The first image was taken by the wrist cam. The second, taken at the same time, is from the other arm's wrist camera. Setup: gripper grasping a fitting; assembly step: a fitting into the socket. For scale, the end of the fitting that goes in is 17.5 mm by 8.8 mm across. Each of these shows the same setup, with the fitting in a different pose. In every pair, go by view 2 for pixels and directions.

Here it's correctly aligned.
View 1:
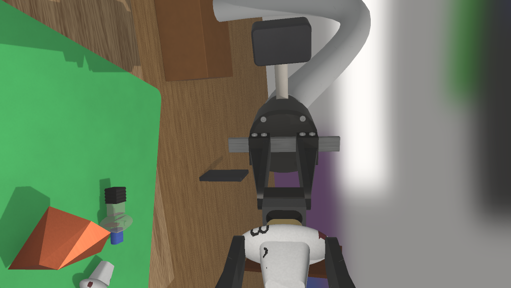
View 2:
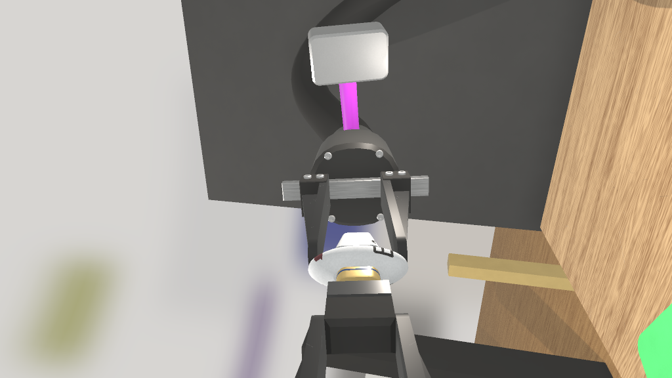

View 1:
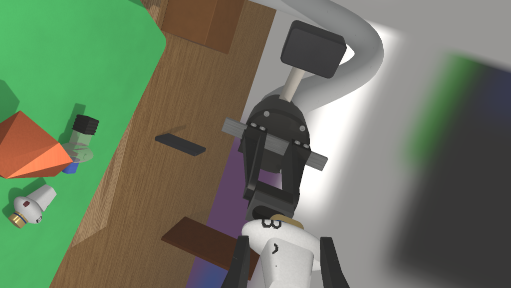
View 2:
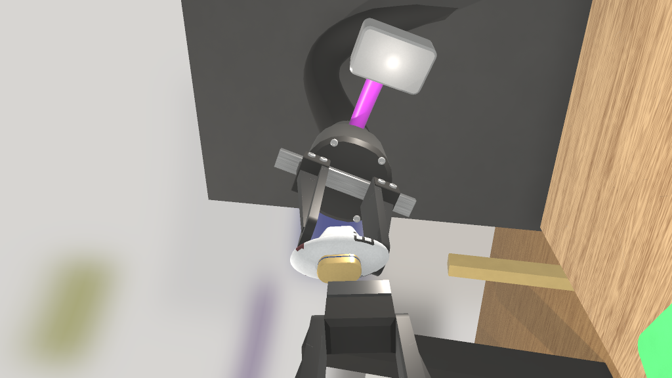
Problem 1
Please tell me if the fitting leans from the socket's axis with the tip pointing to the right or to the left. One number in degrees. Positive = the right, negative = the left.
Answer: 1.0

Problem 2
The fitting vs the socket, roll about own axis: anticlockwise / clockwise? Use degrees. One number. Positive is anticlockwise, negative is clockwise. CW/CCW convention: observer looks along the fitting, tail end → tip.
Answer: -0.8
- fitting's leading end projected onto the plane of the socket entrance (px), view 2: (338, 285)
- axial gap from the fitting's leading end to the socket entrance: 9.1 mm

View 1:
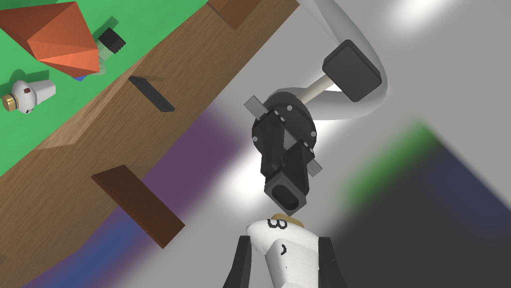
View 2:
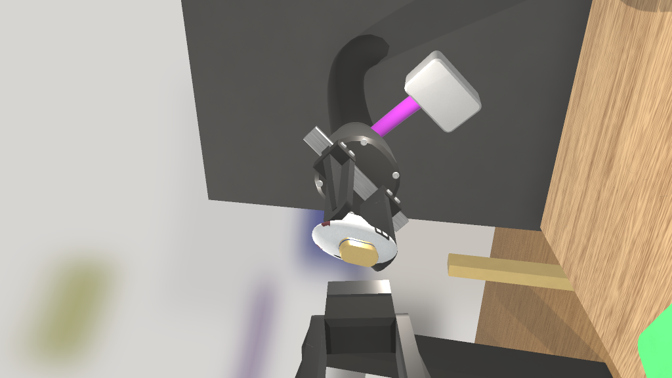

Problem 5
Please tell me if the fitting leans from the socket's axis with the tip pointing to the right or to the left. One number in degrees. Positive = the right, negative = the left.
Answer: 7.0

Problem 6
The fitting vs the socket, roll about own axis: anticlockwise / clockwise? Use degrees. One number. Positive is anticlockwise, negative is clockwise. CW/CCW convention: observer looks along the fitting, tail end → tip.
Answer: 19.4
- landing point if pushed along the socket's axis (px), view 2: (361, 293)
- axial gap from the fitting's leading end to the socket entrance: 29.4 mm

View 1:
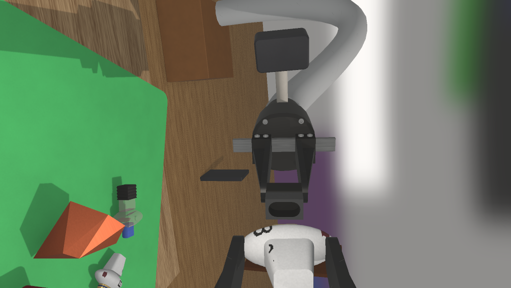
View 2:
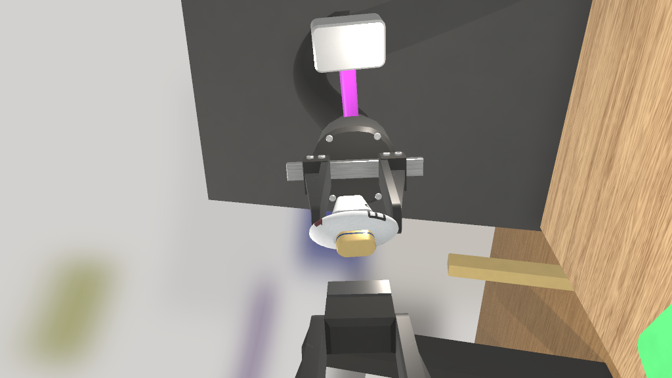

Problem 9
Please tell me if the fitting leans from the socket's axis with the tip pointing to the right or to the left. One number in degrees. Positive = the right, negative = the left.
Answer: 3.7

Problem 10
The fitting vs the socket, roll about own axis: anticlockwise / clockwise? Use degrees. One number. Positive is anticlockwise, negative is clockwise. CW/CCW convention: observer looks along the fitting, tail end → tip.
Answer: 0.0
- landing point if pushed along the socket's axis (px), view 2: (357, 284)
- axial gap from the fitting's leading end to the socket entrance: 29.7 mm
